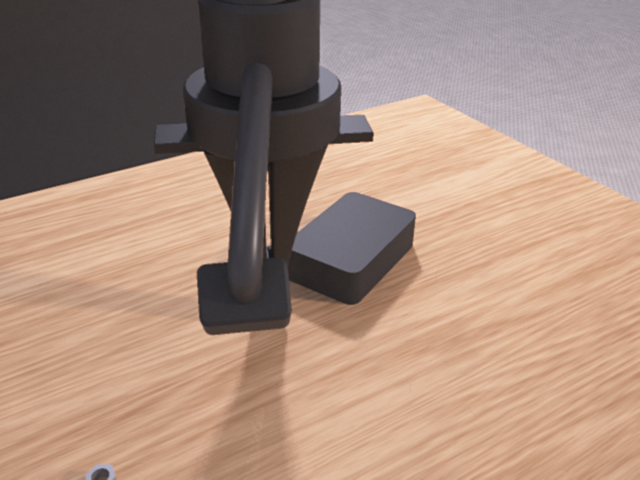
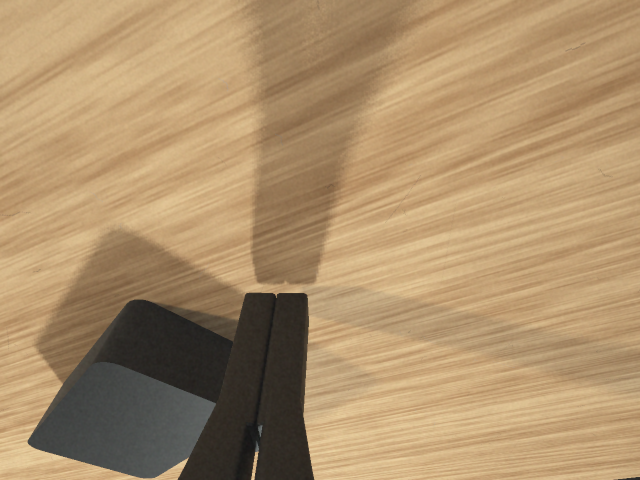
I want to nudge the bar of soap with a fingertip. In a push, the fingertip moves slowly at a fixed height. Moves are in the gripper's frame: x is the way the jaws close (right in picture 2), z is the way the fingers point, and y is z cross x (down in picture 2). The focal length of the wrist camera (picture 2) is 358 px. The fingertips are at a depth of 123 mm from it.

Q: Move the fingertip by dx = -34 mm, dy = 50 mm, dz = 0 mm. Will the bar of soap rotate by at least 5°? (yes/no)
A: yes
